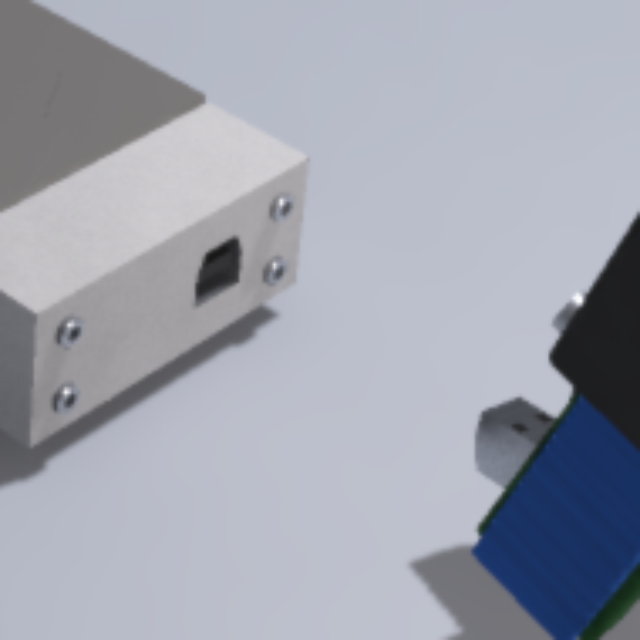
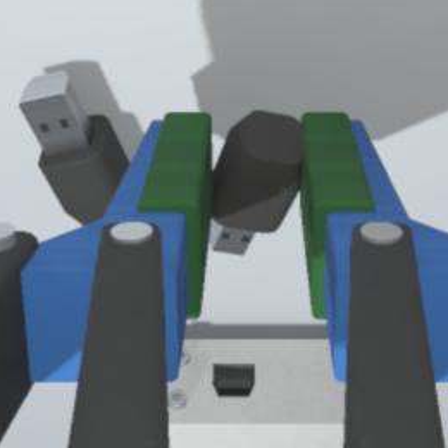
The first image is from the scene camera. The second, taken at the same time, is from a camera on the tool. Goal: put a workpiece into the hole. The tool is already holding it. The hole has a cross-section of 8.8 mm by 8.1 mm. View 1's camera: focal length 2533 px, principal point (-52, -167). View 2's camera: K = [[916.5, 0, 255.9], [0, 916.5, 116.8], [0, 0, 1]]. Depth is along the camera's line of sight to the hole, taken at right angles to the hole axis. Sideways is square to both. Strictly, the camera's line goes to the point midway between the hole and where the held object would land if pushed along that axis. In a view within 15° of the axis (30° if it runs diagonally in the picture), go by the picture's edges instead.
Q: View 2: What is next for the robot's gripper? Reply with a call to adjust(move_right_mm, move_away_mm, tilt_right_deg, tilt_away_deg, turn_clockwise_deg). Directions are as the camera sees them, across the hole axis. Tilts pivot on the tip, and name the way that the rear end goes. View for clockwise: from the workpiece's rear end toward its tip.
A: adjust(0.3, 0.8, -14, 13, 0)
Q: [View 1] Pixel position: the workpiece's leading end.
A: (500, 430)
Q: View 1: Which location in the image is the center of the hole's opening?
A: (218, 269)
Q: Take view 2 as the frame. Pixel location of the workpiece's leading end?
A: (228, 235)
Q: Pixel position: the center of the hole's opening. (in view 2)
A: (233, 380)
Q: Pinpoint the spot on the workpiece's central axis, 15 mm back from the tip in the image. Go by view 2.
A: (250, 189)
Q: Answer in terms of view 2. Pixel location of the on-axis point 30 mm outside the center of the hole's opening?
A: (231, 283)
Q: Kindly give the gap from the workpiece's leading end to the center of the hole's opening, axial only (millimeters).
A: 43.4
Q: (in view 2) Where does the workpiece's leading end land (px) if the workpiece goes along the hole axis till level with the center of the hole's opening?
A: (232, 383)
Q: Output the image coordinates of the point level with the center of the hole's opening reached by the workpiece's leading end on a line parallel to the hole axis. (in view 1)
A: (220, 263)
